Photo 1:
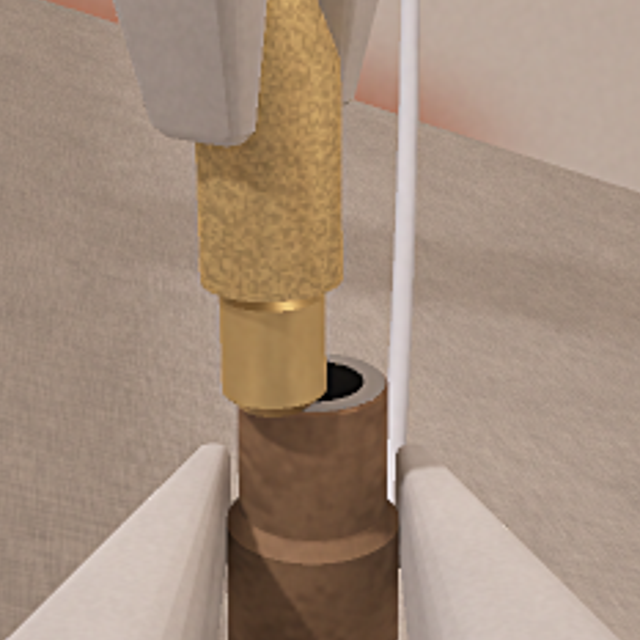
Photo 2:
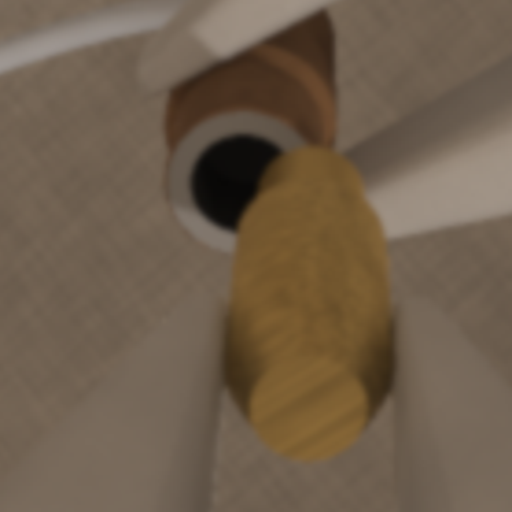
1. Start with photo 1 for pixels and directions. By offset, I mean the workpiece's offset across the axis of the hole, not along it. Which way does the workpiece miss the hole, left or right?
left

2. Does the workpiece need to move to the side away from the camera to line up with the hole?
Yes

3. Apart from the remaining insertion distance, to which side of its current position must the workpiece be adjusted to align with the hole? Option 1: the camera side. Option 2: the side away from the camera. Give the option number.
2

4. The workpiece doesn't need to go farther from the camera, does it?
Yes, it does.
